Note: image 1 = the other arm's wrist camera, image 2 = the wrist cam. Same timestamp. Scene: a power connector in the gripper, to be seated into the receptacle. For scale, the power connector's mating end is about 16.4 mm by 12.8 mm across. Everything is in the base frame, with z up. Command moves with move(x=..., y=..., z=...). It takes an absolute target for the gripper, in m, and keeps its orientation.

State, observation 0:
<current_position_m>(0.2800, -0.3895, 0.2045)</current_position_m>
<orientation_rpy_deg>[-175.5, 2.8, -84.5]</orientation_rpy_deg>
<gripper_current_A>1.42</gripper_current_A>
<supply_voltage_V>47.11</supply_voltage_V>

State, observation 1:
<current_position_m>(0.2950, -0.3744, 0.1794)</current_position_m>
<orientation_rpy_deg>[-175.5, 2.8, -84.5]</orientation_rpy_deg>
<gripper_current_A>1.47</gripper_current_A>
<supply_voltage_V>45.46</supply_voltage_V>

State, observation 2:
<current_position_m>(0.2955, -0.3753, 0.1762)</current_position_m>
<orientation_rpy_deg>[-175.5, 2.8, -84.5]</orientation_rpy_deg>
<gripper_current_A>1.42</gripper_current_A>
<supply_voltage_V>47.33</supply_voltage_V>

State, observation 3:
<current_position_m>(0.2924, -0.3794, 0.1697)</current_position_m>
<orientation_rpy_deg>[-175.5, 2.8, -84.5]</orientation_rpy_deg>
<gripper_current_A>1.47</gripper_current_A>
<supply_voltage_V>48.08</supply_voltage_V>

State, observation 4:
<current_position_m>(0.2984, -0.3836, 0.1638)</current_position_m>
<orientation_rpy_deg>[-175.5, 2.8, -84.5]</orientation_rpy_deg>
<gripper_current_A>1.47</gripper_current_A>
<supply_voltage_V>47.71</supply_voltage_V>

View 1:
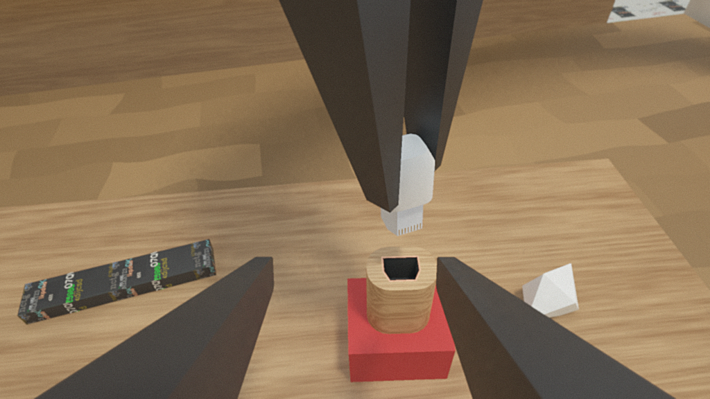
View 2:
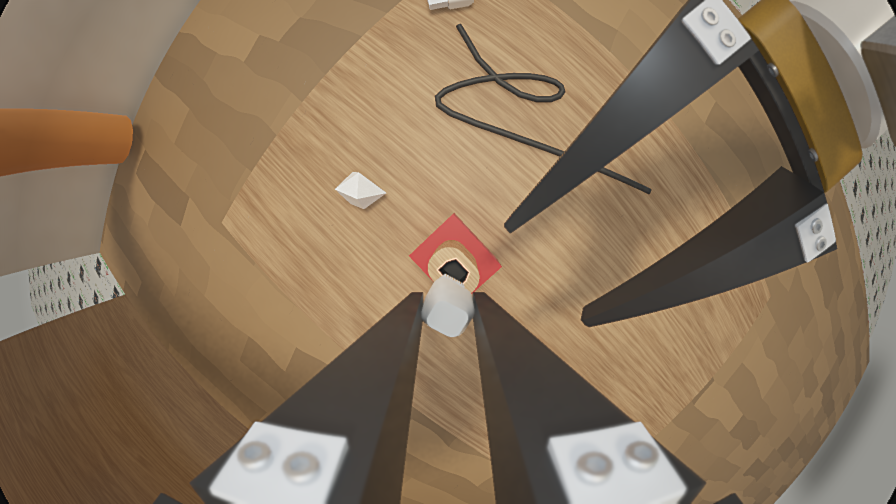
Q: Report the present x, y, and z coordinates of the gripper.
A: (0.2984, -0.3836, 0.1638)
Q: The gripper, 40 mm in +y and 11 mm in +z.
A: move(x=0.2984, y=-0.3436, z=0.1748)
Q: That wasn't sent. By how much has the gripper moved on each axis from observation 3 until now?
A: (0.0060, -0.0042, -0.0059)
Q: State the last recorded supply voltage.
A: 47.71 V
